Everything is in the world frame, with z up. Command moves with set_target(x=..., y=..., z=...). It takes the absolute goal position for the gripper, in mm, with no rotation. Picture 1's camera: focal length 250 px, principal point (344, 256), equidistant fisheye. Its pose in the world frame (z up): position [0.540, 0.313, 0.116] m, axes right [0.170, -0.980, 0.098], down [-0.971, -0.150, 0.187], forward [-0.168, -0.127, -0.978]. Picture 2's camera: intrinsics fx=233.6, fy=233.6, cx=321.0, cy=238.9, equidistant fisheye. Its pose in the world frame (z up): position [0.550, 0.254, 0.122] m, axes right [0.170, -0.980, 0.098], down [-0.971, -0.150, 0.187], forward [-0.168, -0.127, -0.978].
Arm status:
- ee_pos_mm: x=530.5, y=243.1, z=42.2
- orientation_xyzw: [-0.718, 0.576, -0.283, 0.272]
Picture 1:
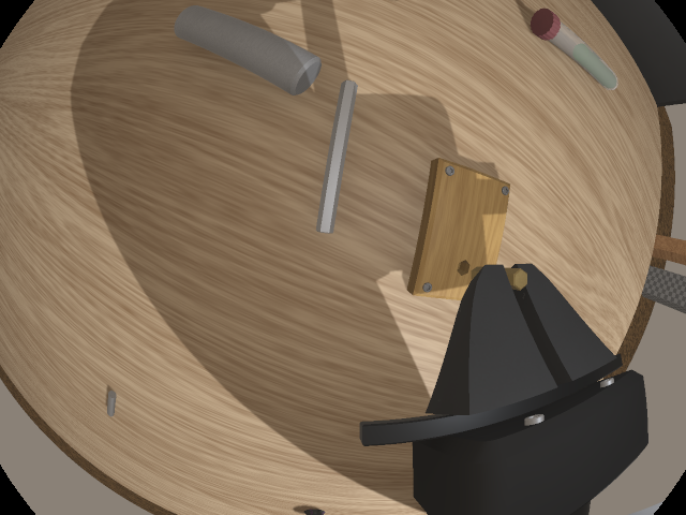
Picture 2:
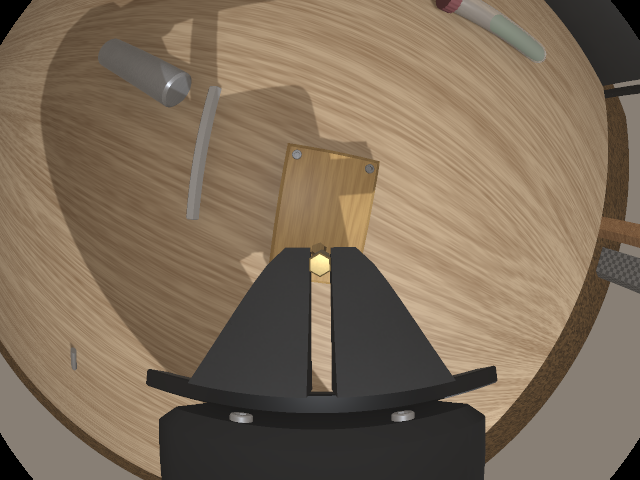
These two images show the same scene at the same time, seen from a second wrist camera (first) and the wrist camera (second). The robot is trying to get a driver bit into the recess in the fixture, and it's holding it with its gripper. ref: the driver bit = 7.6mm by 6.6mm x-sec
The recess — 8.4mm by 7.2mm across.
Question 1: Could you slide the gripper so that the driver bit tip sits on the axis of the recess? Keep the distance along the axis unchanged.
set_target(x=531.0, y=243.5, z=42.2)
